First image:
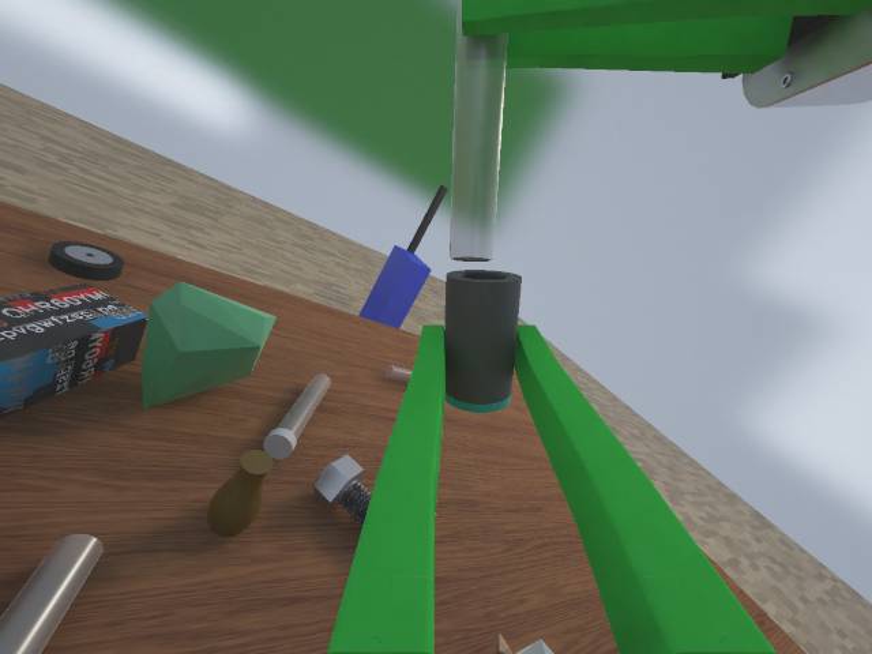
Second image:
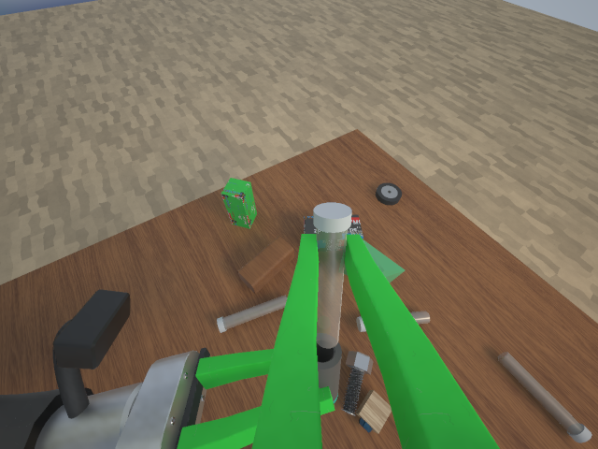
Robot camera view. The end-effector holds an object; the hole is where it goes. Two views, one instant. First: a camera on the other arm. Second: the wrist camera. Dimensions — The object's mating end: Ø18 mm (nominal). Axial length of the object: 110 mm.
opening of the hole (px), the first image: (483, 275)
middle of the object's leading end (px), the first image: (471, 259)
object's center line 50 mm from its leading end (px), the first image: (477, 124)
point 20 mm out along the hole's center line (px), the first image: (486, 224)
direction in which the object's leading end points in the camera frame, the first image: [-0.02, 0.95, 0.30]
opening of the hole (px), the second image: (321, 349)
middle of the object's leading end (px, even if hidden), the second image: (326, 338)
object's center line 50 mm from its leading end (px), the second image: (329, 290)
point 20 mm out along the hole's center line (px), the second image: (322, 332)
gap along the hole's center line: 6 mm
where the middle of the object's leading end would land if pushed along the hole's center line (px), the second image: (326, 343)
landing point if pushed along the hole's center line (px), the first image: (470, 273)
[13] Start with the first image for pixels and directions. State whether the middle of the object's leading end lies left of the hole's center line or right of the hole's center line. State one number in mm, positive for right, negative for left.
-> -5
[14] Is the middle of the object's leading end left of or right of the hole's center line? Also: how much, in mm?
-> left, 5 mm
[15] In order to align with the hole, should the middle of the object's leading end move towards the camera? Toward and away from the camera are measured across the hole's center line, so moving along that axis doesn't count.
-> yes
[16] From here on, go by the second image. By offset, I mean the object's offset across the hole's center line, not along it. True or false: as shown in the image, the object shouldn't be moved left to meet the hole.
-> False
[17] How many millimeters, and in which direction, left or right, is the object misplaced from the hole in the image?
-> 4 mm, right
